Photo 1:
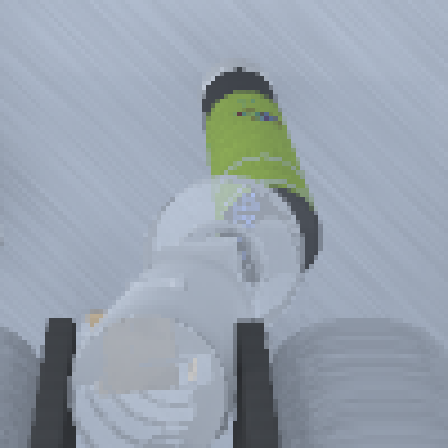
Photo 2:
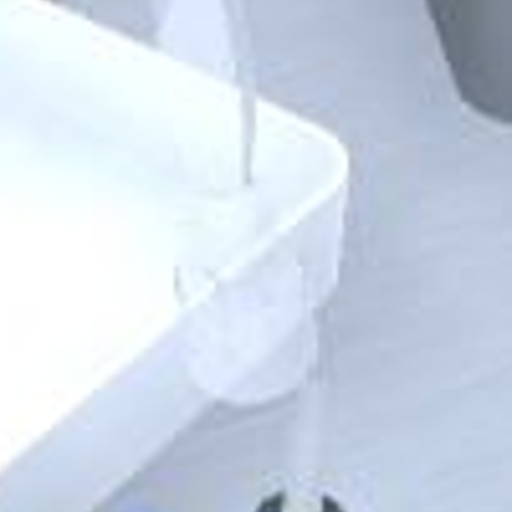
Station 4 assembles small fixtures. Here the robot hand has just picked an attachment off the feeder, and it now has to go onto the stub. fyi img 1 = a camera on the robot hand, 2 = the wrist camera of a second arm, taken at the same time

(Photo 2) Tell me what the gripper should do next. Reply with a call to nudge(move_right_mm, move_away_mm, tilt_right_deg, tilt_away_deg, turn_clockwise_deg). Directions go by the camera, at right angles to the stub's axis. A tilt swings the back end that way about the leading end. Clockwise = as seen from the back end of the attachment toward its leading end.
nudge(7.9, 4.3, 10, 2, 0)
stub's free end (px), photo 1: (284, 296)
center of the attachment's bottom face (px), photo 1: (228, 249)
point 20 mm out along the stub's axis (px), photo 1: (297, 351)
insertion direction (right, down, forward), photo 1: [-0.03, -0.19, 0.98]
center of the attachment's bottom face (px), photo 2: (253, 359)
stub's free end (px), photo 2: (316, 367)
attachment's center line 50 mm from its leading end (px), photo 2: (200, 24)
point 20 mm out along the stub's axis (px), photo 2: (330, 241)
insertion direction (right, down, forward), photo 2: [-0.12, 0.85, 0.51]
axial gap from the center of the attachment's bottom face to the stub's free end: 4.3 mm
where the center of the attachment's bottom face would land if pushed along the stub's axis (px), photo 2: (251, 385)
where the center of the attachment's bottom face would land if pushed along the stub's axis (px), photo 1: (227, 239)
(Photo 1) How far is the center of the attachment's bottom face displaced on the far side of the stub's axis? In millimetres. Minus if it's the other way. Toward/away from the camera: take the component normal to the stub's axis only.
-7.5
